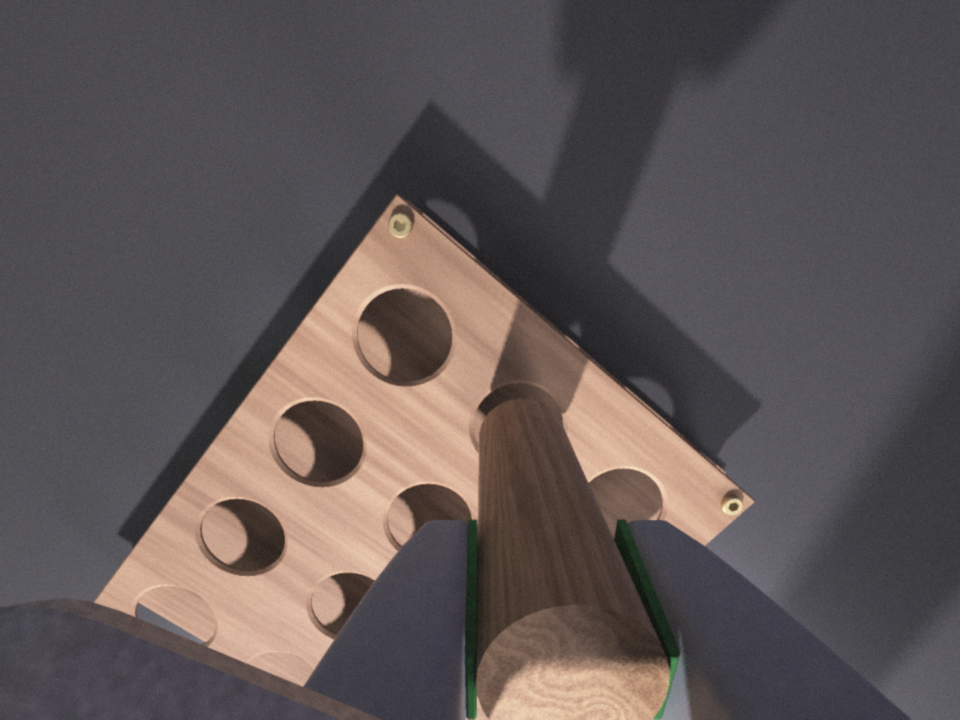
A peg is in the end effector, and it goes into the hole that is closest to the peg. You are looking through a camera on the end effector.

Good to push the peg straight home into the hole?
Yes. It's lined up and straight, so push it straight in.
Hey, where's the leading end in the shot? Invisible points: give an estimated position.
[521, 438]
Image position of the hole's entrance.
[518, 427]
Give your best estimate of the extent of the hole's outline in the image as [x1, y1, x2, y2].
[472, 384, 563, 468]
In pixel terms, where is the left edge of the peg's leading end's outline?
[479, 447]
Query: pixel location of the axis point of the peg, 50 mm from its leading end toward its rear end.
[549, 574]
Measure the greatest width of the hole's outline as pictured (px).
91 px
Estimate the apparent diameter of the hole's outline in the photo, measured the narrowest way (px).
83 px
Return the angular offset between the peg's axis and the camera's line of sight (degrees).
26°
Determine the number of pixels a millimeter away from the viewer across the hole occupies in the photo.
3.2
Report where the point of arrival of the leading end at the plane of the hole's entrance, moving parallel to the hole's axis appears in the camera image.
[519, 426]
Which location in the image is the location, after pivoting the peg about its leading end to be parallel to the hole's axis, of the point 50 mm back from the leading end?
[550, 574]
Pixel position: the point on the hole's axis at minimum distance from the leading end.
[520, 439]
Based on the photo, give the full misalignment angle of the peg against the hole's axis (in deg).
0°
